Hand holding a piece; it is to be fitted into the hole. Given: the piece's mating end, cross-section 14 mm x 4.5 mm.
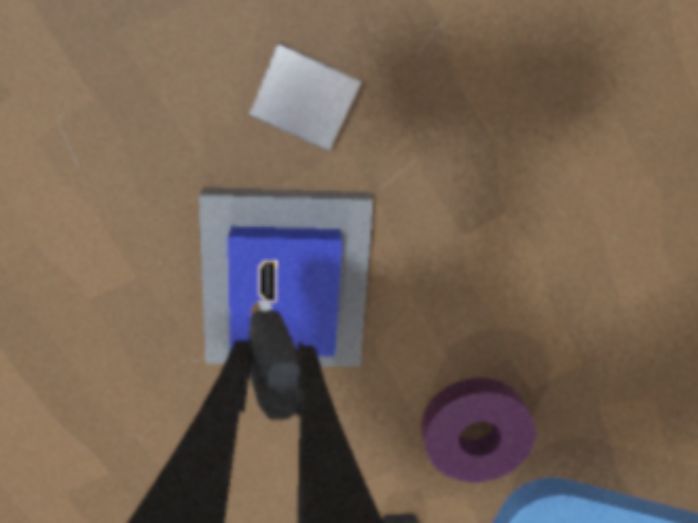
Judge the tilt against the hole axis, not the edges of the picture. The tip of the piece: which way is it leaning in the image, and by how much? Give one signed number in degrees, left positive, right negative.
13°

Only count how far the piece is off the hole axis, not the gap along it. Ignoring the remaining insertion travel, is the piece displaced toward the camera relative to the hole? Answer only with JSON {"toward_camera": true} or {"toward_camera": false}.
{"toward_camera": true}
